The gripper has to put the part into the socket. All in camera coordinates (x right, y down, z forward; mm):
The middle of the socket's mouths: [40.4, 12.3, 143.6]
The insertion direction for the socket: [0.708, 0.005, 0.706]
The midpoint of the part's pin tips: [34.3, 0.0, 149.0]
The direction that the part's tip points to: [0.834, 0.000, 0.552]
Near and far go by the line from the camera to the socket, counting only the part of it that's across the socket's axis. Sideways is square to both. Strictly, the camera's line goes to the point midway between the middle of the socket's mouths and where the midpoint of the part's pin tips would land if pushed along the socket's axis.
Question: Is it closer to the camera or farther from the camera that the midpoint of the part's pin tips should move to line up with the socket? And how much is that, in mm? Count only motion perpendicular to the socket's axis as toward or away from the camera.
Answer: closer, 7.2 mm
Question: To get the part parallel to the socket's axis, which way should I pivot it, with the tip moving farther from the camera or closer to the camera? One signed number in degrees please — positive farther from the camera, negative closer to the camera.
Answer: 11.4
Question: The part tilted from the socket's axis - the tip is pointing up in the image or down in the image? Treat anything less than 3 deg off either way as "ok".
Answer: ok
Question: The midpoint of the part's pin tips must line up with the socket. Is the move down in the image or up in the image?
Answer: down
